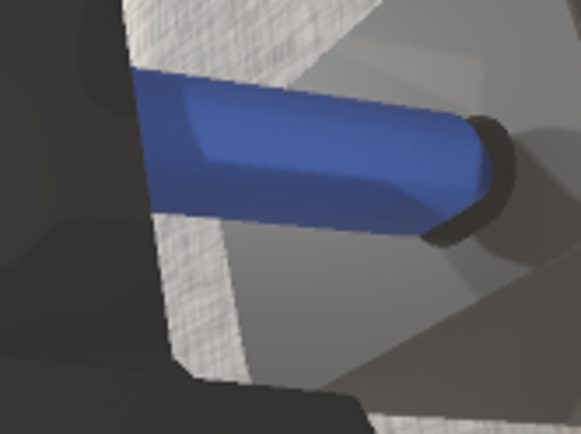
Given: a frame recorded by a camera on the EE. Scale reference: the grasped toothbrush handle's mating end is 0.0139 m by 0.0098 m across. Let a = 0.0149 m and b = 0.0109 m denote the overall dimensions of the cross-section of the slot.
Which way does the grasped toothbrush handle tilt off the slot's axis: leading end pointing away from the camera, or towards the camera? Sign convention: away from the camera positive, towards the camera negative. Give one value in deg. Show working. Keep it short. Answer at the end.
Leading end at (459, 179)
30 mm back along its center line: (193, 147)
If it were straight, that would be at (182, 142)
The difference has a component of 11.0 px towards the camera
At about 5.89 px/mm, that's 11.0 / 5.89 = 1.9 mm
Its back end leans asin(1.9 / 30) = 4° that way, so its leading end points away from the camera
=> 4
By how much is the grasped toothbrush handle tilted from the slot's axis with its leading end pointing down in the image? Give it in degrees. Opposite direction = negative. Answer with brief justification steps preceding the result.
Leading end at (459, 179)
30 mm back along its center line: (193, 147)
If it were straight, that would be at (182, 142)
The difference has a component of 3.7 px down in the image
At about 11.54 px/mm, that's 3.7 / 11.54 = 0.3 mm
Its back end leans asin(0.3 / 30) = 1° that way, so its leading end points up in the image
=> -1
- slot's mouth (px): (458, 182)
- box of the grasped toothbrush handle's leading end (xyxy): [427, 142, 492, 215]
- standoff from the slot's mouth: 0.4 mm
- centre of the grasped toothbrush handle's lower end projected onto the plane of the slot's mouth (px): (462, 179)
